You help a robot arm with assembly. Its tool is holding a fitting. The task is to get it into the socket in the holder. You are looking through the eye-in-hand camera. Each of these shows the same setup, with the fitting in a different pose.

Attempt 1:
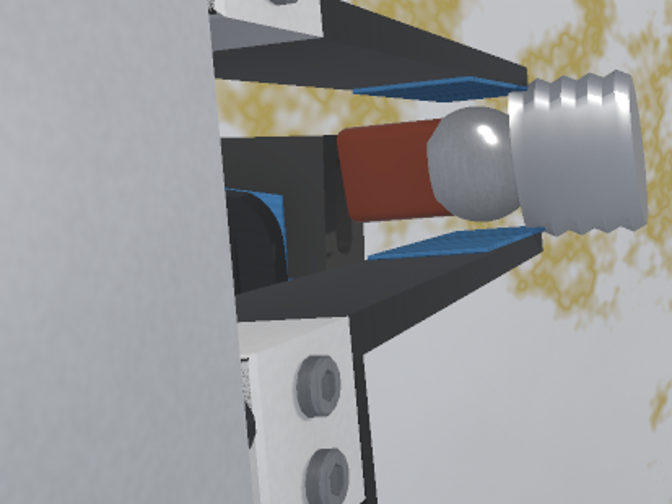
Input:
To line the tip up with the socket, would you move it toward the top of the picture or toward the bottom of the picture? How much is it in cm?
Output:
0.6 cm down
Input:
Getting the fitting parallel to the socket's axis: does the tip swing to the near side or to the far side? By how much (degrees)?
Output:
6 deg to the far side
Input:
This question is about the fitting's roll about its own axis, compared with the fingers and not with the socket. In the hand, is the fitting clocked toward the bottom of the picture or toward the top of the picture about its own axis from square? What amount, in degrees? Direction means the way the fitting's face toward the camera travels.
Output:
9 deg down
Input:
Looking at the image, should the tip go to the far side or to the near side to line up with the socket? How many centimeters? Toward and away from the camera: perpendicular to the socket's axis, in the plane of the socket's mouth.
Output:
0.0 cm
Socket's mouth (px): (344, 205)
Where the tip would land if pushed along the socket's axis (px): (344, 176)
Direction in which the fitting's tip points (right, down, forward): [-0.97, 0.08, 0.23]

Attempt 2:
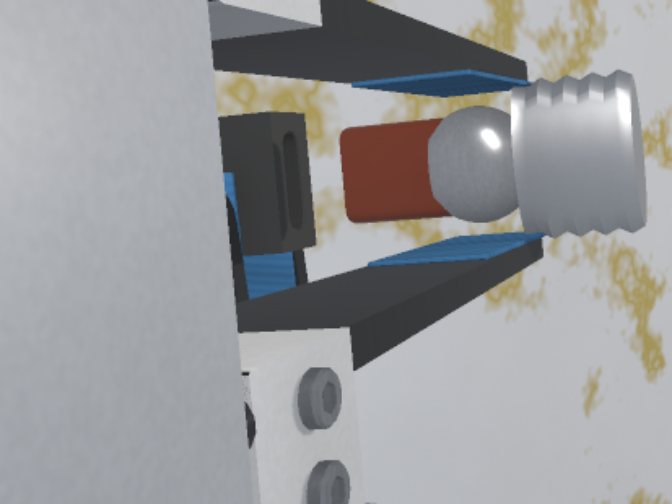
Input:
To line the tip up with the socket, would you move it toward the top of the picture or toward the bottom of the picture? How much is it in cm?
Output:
0.0 cm
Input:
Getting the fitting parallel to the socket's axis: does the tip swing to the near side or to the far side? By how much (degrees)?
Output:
0 deg
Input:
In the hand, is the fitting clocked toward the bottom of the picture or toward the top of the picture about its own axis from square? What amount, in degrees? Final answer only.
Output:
0 deg
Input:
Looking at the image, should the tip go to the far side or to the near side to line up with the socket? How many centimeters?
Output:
0.0 cm
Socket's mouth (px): (294, 180)
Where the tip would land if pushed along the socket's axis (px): (294, 180)
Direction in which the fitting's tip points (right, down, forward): [-0.97, 0.08, 0.23]
